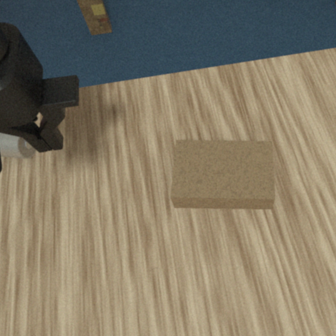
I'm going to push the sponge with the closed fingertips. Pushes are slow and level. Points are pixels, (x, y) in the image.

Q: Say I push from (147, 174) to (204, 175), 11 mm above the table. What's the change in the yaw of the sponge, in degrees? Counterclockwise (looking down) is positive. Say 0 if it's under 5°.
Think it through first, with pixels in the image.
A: In the image, it goes mostly right.
The center of mass is at (223, 174).
The push's line passes through the center of mass.
Pushing right, through the center of mass, slides it with almost no turn.
Answer: 0
